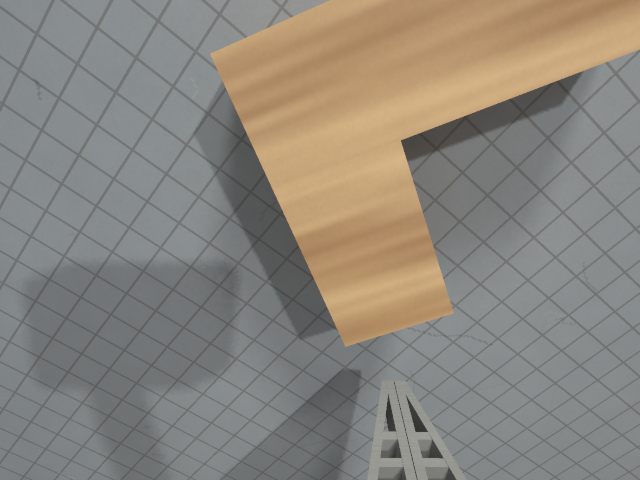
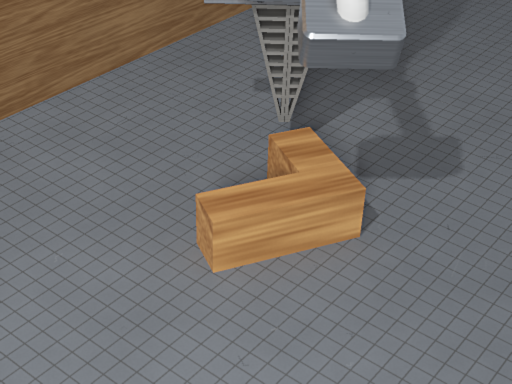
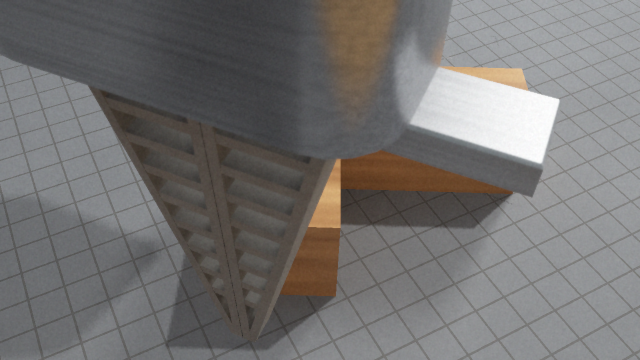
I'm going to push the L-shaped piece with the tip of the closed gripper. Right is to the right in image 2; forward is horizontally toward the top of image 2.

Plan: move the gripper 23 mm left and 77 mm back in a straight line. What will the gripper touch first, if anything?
The L-shaped piece
